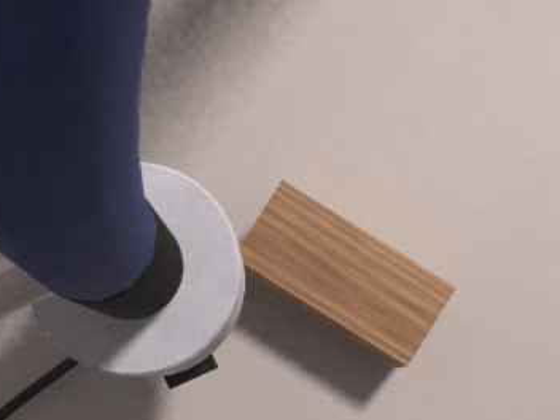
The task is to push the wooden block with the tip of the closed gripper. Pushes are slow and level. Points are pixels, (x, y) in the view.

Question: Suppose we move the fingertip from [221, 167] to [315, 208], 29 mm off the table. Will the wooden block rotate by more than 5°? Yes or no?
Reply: Yes
